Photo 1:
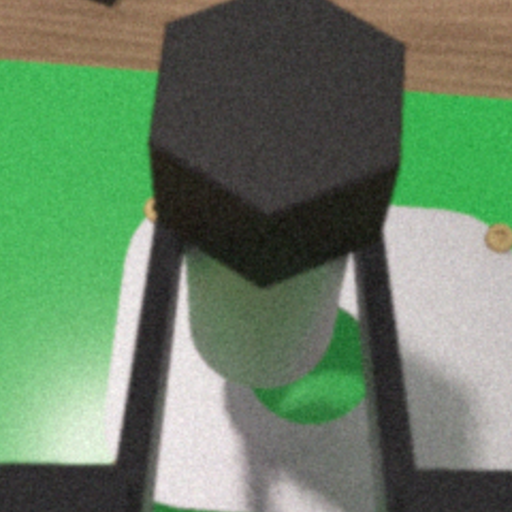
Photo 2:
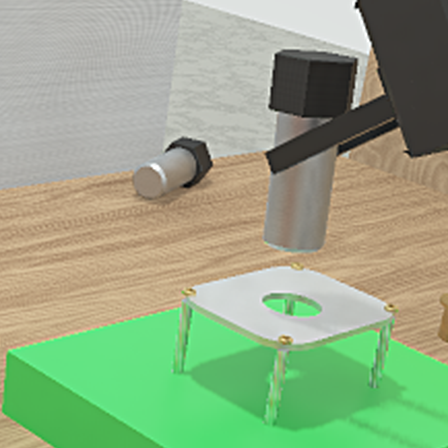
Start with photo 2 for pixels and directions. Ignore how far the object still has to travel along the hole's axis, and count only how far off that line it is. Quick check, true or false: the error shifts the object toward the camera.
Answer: True
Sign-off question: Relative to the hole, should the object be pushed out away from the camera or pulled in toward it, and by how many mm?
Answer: Out away from the camera, 8.8 mm
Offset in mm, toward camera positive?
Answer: 8.8 mm
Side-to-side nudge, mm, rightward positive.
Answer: 4.2 mm
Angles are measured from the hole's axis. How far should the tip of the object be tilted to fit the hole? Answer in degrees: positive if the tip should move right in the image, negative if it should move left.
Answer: -3°
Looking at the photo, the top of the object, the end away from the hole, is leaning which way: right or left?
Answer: left
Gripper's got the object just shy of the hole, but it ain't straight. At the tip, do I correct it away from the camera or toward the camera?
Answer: Away
